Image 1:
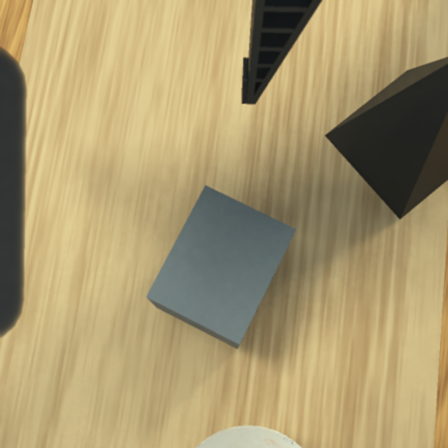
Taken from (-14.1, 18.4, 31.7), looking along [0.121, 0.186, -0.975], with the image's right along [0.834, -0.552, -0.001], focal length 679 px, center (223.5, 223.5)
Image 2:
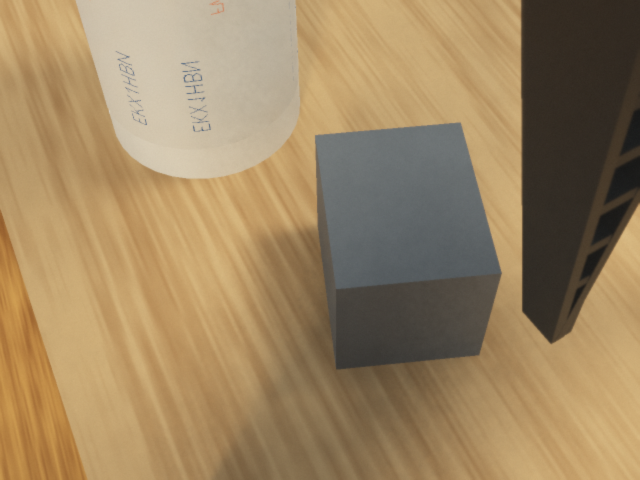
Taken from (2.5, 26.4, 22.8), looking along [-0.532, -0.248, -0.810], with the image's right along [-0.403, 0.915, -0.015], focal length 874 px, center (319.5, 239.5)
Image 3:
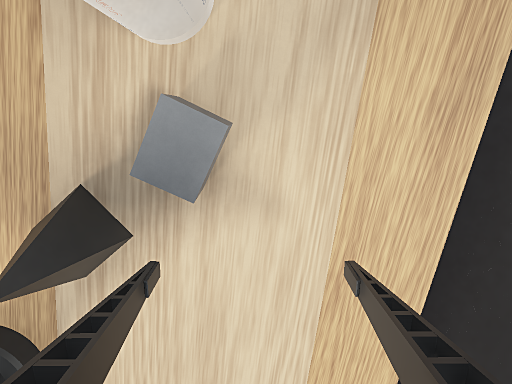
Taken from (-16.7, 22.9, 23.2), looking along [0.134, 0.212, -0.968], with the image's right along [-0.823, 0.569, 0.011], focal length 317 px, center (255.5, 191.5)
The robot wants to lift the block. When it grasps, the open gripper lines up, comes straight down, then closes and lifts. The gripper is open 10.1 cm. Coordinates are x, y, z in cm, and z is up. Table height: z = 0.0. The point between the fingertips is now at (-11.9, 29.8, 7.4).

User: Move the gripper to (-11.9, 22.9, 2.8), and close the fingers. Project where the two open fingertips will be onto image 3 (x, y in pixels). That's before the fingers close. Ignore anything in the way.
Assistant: (113, 153) and (270, 153)

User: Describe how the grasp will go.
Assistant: It's held firmly, and lifts cleanly.
